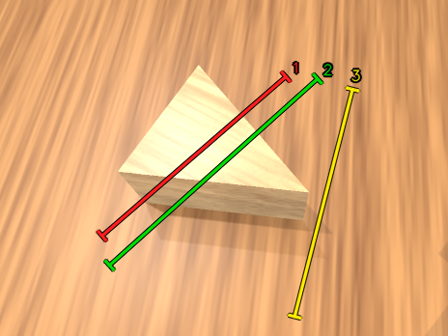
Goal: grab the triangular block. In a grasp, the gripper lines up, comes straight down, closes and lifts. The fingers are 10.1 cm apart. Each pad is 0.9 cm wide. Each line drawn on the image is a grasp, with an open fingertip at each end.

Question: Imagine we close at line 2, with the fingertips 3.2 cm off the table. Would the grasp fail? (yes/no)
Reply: no
